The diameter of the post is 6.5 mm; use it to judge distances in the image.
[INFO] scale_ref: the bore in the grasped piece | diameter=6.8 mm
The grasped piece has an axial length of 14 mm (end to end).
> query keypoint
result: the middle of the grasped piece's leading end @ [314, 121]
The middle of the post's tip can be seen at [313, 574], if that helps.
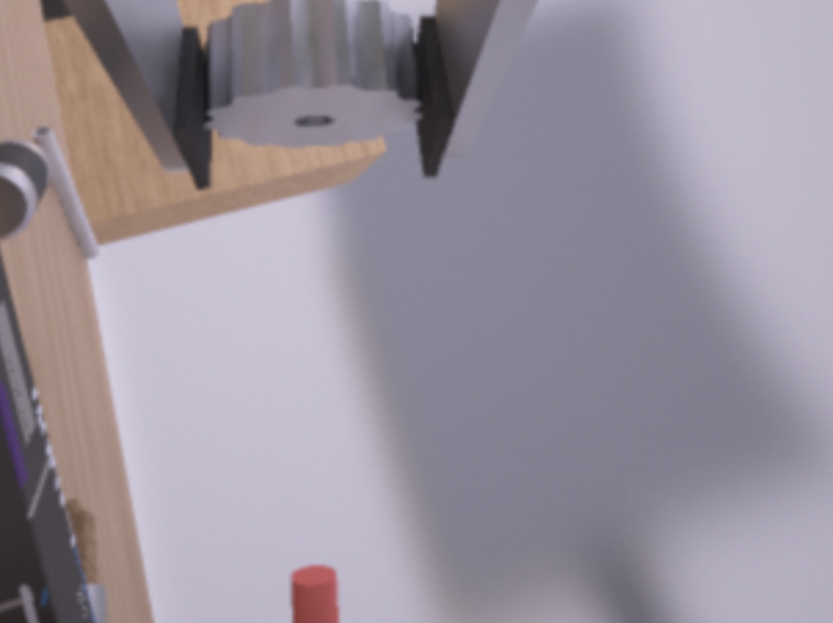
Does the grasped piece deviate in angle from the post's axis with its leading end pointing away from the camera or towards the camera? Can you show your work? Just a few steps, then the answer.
If it were straight, the grasped piece would be seen about 104° from end-on
It's seen about 106° from end-on
Its tail end leans 106 - 104 = 2° away from the camera, so its leading end points towards the camera
Final answer: Towards
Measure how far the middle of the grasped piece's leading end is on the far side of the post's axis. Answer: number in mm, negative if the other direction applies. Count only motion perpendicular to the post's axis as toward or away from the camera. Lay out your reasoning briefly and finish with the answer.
Leading end at [314, 121], post at [313, 574]
Gap along the axis ≈ 65.2 mm
Pushed straight on, it lands at [337, 576]
Its miss has a component of 2.9 px towards the camera
Scale that way ≈ 3.08 px/mm
Offset = 2.9 / 3.08 = 0.9 mm
Final answer: -0.9
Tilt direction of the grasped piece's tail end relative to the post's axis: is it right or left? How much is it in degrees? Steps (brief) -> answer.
Leading end at [314, 121]
10 mm back along its center line: [311, 64]
If it were straight, that would be at [311, 63]
The difference has a component of 0.1 px right
At about 5.97 px/mm, that's 0.1 / 5.97 = 0.0 mm
Its tail end leans asin(0.0 / 10) = 0° that way
Final answer: 0 degrees
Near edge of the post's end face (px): [313, 585]
